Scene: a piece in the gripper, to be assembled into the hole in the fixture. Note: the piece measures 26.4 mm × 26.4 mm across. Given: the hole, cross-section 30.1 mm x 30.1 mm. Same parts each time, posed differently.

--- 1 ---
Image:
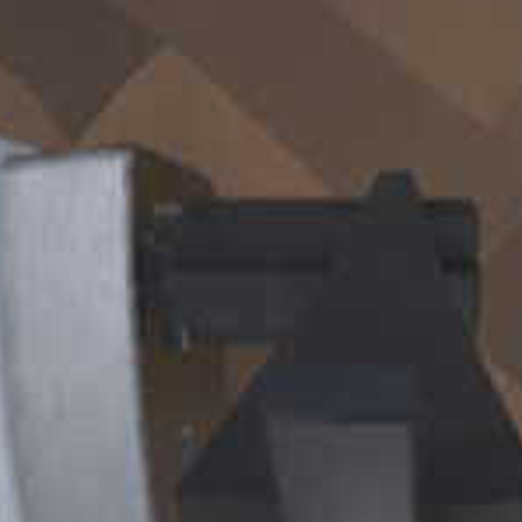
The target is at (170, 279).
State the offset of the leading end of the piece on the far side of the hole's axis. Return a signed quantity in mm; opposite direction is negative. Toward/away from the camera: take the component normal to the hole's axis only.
-7
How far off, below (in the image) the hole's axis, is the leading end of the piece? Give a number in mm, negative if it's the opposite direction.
-2
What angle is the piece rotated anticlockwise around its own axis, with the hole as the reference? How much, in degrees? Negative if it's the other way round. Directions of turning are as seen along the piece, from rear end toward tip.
+26
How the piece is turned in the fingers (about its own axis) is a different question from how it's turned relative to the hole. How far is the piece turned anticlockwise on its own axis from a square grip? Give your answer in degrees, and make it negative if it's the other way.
-10
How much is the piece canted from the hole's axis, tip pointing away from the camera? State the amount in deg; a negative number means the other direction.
-1
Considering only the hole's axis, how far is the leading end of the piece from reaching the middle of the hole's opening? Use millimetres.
6 mm

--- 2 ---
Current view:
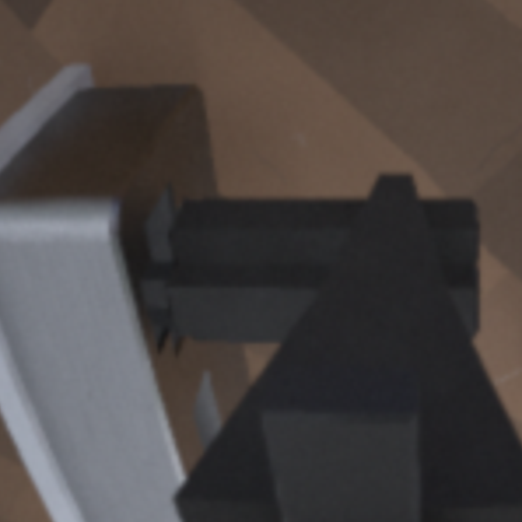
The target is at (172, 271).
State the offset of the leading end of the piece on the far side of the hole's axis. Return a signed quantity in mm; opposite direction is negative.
0
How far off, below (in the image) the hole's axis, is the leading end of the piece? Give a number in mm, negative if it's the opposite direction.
0
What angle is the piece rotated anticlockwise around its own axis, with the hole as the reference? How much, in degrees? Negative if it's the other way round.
0
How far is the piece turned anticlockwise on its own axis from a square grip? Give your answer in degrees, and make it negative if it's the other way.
0
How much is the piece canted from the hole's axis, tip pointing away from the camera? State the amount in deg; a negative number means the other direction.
0
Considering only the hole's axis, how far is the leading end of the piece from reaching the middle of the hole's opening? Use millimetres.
2 mm

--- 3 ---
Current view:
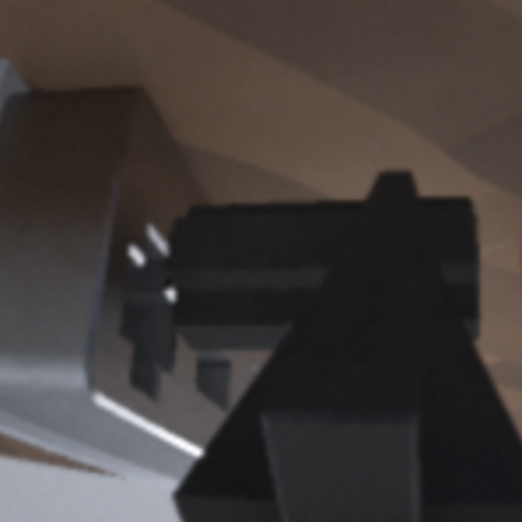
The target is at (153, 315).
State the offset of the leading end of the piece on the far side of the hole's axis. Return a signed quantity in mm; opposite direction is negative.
+3
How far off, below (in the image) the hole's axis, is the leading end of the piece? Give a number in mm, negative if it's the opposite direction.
-8
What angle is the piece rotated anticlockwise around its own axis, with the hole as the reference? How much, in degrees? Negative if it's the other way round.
-7
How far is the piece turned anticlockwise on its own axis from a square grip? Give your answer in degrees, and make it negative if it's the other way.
+27
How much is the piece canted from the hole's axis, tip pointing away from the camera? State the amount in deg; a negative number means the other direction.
+1
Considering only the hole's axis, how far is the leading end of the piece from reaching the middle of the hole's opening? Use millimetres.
6 mm

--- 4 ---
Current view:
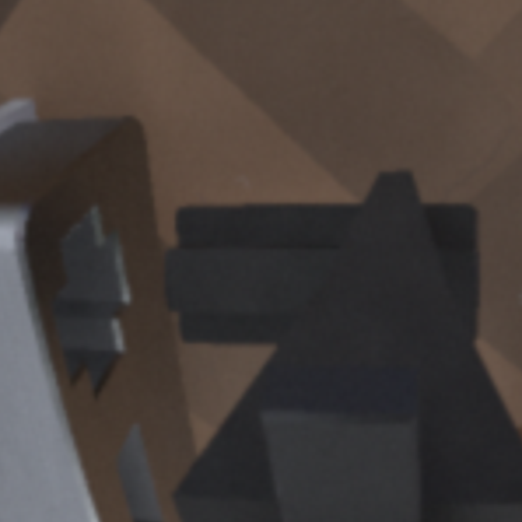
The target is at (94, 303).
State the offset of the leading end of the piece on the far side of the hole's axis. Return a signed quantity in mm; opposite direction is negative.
+14
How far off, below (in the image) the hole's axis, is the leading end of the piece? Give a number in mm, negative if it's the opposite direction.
-6
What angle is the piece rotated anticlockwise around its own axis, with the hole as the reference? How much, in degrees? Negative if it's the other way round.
-19
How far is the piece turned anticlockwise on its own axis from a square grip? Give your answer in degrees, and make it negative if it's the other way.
-28
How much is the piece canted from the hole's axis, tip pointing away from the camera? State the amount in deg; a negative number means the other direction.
0
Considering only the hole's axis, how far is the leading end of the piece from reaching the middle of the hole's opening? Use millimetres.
13 mm

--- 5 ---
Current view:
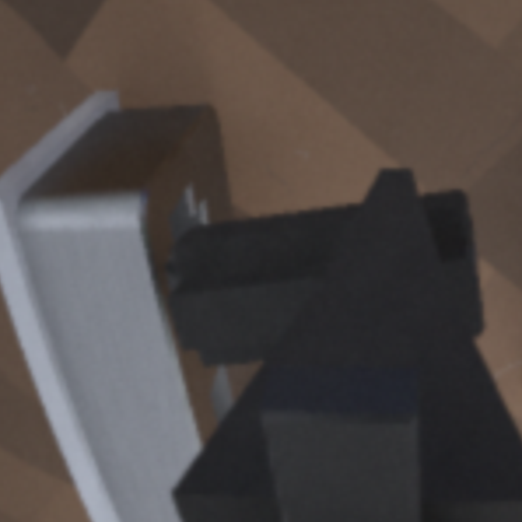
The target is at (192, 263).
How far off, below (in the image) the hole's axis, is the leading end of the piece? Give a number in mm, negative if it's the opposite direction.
+7
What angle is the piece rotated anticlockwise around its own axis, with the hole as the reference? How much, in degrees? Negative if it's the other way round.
-10
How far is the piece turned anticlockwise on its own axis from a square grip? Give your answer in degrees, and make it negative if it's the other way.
-14
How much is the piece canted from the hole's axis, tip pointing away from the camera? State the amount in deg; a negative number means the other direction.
+4
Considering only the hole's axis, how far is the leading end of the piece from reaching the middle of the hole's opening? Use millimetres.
6 mm
